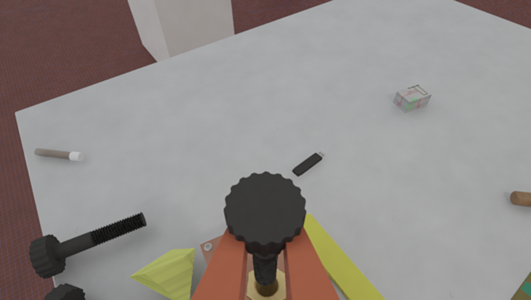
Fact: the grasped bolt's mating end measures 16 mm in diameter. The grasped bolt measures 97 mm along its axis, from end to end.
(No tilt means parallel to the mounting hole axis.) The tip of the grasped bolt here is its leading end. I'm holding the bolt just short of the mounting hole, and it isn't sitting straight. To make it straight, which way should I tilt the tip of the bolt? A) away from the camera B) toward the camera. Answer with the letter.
B
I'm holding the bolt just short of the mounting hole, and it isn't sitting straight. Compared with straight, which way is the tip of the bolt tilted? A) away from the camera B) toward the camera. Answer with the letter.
A
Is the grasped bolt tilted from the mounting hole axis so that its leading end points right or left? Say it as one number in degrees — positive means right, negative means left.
-1
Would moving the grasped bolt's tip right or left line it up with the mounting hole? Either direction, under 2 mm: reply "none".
none
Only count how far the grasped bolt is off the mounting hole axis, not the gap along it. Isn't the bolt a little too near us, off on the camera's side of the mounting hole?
No
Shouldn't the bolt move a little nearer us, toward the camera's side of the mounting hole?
Yes
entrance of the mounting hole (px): [266, 284]
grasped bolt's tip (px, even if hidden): [265, 274]
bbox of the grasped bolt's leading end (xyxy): [254, 264, 275, 285]
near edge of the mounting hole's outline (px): [267, 296]
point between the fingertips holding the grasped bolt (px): [265, 221]
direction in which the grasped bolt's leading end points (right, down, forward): [0.00, 0.64, 0.77]
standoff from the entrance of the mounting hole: 13 mm
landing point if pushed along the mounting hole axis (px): [265, 281]
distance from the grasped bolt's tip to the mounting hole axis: 2 mm
